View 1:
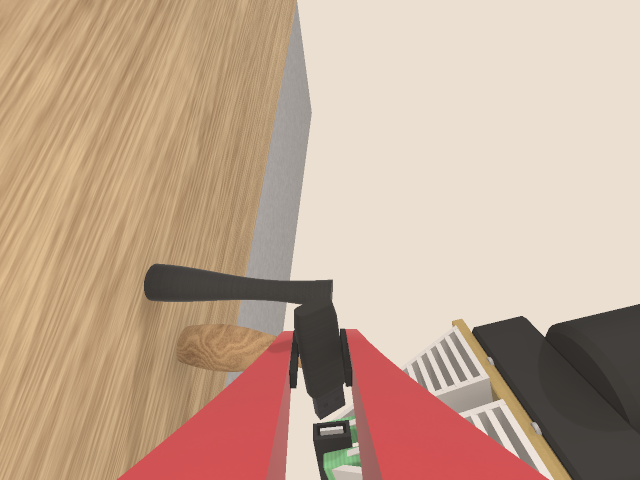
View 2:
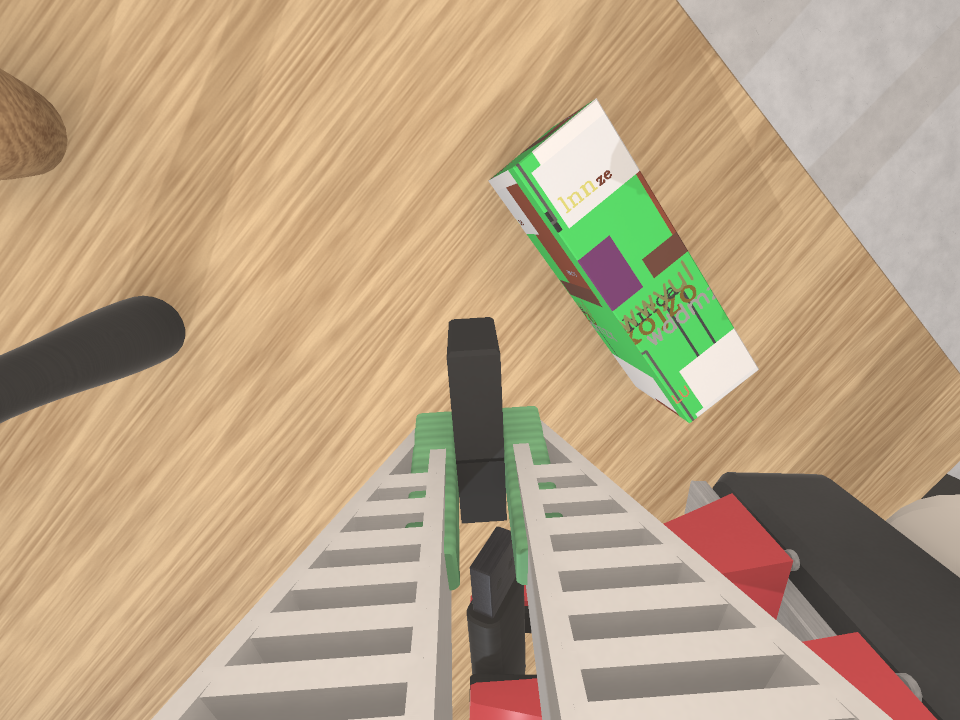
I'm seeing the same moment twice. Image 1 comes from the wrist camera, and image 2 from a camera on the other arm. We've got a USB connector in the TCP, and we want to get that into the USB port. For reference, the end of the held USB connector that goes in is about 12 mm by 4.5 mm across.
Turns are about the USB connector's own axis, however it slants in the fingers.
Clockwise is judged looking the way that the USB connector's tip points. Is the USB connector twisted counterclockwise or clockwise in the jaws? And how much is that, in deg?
29° counterclockwise
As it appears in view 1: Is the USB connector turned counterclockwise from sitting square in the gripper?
yes
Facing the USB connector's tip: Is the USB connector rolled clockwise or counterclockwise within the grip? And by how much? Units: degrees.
29° clockwise
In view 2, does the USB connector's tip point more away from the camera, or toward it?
toward
